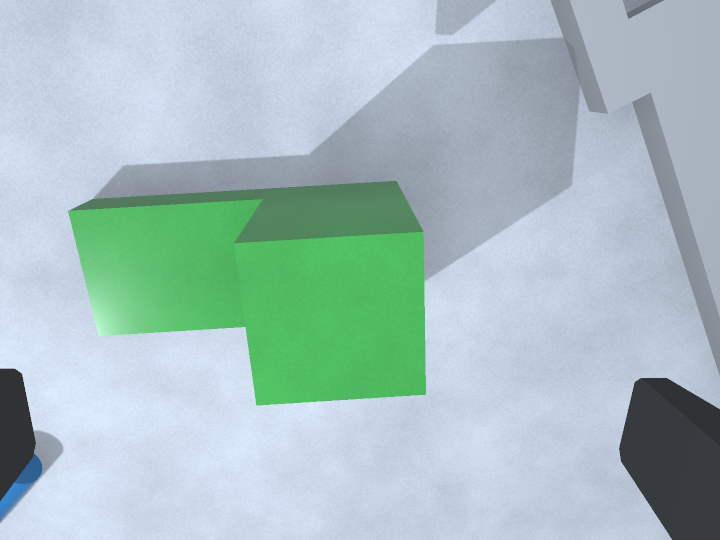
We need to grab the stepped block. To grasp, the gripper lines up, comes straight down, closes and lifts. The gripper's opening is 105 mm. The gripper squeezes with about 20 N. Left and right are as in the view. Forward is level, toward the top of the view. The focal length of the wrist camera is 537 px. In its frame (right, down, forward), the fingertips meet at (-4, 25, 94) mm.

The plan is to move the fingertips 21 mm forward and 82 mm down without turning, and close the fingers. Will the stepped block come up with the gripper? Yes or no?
Yes
